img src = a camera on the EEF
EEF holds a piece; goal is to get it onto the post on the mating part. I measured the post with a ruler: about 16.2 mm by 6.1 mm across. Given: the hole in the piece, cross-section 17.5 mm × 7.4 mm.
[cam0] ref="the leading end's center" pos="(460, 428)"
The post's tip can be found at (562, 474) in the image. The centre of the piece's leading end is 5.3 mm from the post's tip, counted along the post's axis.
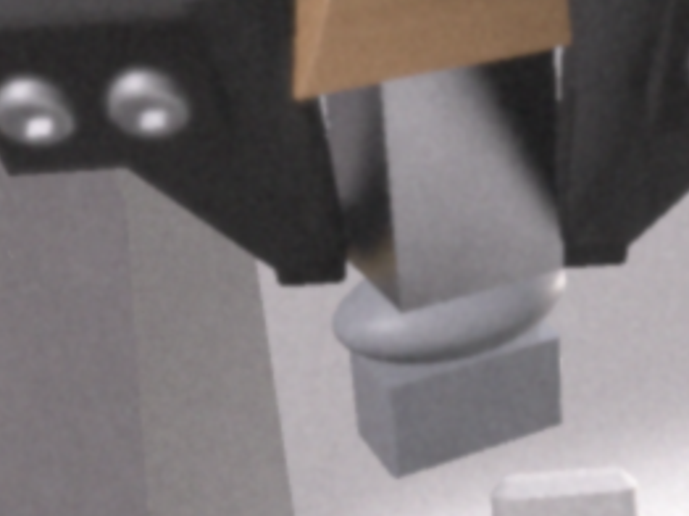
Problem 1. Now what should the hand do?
Swing the piece's back end 21.7 degrees to the far side, pivoting on its leading end. Twist it 24.5 degrees clockwise, as seen from its back end. Shift the piece 10.9 mm right and 3.0 mm to the near side. Then slide it straight on.

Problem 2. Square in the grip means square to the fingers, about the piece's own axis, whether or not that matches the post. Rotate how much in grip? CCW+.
-24.5°

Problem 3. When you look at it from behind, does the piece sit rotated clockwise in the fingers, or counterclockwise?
counterclockwise

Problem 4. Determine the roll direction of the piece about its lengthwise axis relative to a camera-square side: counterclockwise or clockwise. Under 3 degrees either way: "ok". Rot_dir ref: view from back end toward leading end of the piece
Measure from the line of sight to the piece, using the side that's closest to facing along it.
counterclockwise
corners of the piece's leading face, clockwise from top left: (355, 432), (518, 381), (565, 425), (394, 482)
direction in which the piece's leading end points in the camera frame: [0.07, 0.93, 0.36]
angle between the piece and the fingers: 33.4 degrees
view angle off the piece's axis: 57.0 degrees
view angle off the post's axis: 76.4 degrees
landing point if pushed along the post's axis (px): (464, 475)
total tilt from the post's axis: 21.8 degrees
